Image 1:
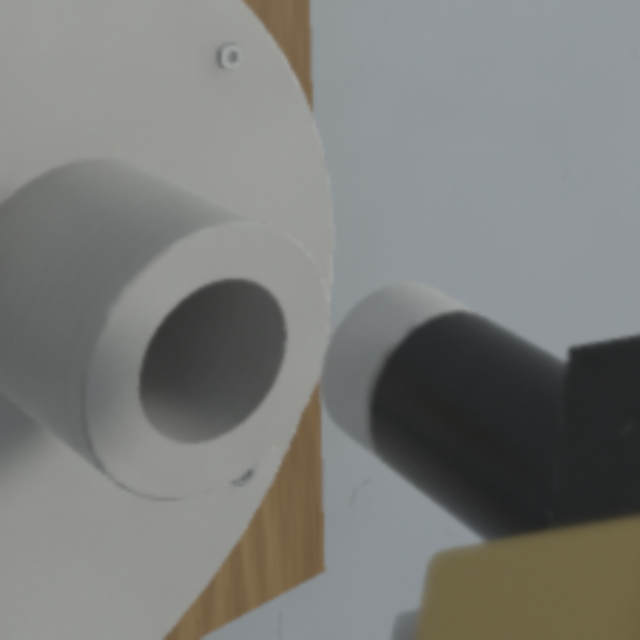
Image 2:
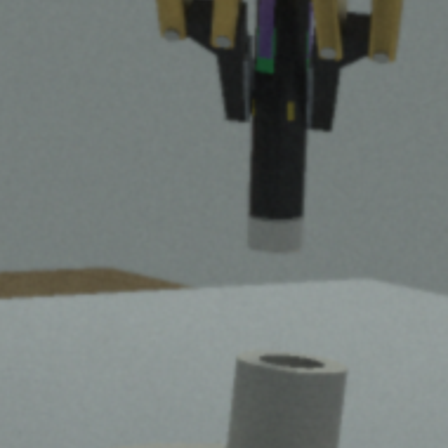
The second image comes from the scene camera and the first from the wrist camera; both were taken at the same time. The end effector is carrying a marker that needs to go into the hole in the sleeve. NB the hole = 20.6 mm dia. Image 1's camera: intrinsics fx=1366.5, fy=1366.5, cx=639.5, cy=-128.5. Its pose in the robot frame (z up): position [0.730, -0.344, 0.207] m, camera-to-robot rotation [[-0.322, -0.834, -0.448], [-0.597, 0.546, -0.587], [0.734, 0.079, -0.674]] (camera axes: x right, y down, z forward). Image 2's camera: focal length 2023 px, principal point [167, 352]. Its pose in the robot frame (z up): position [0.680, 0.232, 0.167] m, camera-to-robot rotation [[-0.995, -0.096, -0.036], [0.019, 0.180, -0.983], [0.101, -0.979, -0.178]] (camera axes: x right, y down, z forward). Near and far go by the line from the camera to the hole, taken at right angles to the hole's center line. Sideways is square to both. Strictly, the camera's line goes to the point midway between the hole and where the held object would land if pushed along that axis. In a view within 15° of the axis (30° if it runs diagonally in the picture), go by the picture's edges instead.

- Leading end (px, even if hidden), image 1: [387, 357]
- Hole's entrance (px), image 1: [215, 360]
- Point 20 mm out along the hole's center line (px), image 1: [306, 415]
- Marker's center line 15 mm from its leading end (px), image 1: [463, 407]
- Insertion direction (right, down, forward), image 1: [-0.73, -0.08, 0.67]
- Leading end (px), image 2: [274, 249]
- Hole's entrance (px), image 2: [292, 361]
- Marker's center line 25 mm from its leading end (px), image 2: [277, 168]
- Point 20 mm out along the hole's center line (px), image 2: [299, 297]
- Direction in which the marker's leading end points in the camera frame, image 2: [-0.03, 0.96, 0.27]
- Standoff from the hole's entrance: 33.3 mm
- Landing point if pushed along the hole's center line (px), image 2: [262, 354]
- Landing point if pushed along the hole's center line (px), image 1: [226, 273]
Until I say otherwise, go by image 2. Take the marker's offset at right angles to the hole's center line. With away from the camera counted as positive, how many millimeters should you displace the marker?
-5.9 mm
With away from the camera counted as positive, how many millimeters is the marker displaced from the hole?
5.9 mm
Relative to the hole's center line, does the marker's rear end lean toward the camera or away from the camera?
Toward
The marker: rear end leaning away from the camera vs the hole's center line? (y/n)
No
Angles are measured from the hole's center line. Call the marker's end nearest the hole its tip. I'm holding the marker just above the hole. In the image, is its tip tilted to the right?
Yes
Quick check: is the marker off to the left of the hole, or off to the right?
It's off to the left.
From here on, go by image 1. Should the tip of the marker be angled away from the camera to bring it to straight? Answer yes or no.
no
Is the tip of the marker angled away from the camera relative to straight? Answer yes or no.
yes
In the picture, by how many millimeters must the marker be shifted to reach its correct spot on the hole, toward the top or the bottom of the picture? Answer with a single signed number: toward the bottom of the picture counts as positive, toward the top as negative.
+9.3 mm
